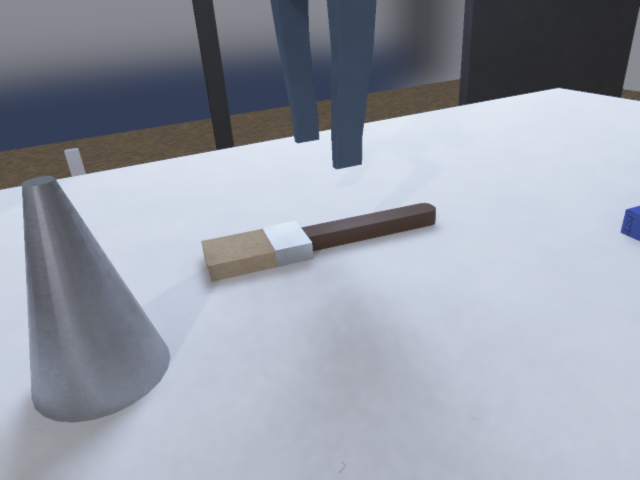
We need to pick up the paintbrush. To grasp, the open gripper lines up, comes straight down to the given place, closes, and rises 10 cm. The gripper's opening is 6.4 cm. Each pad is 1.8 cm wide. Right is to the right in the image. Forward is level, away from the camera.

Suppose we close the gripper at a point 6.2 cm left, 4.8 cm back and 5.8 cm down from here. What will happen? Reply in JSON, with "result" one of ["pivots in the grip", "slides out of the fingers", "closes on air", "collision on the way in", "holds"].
{"result": "collision on the way in"}
